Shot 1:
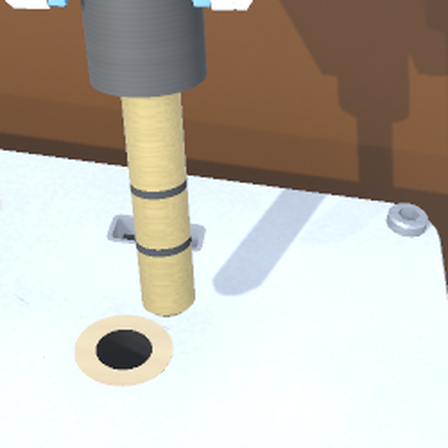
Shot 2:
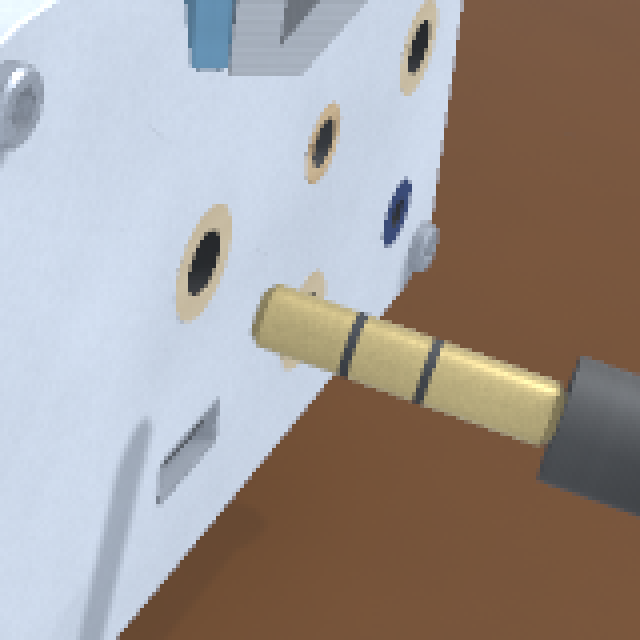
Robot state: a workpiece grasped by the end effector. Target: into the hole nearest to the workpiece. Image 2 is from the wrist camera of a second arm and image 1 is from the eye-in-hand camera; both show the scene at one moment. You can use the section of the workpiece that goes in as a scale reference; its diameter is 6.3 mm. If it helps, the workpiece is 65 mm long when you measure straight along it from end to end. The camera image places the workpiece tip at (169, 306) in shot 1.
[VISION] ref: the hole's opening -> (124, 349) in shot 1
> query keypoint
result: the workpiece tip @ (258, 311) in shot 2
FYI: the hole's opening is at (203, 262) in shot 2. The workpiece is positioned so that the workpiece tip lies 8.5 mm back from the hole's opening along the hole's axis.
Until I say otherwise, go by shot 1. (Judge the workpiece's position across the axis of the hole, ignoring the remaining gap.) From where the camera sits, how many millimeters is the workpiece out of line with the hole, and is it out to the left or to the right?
5.1 mm, to the right
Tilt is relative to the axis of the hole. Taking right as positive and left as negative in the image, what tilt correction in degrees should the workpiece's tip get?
-8°
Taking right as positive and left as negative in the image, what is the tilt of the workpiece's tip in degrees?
8°
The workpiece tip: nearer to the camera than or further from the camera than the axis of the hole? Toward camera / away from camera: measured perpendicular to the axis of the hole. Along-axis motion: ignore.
nearer
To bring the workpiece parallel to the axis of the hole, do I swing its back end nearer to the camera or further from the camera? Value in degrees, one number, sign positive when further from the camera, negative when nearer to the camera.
-9
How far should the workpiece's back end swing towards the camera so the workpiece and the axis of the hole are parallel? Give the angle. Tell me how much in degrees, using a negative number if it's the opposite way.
9
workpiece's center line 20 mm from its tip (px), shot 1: (156, 158)
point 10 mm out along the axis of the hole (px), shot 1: (127, 290)
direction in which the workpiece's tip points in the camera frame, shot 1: [-0.01, 0.91, 0.41]
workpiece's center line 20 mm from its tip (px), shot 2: (458, 382)
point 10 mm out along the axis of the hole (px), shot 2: (296, 293)
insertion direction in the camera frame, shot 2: [-0.87, -0.30, 0.40]
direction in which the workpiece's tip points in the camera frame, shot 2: [-0.92, -0.33, 0.20]
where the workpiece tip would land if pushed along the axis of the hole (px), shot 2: (179, 285)
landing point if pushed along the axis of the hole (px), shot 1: (165, 355)
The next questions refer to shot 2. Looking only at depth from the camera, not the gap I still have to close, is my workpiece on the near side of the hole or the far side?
It's on the near side.
